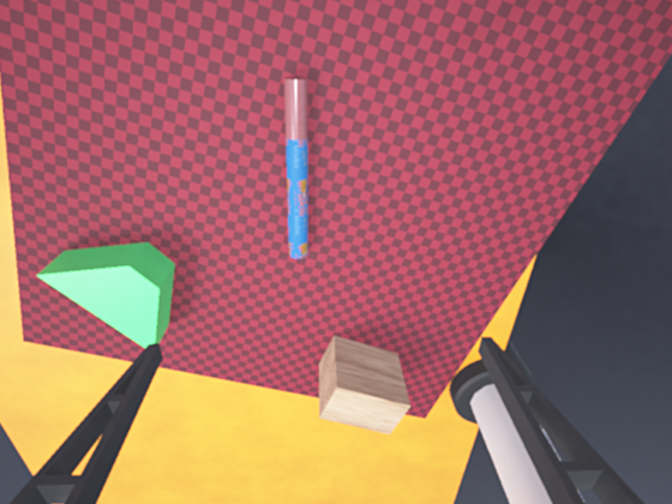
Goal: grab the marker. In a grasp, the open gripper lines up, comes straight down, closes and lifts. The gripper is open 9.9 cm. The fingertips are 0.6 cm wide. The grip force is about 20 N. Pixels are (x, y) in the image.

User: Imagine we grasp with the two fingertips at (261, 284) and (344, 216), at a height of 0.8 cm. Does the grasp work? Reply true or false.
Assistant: false
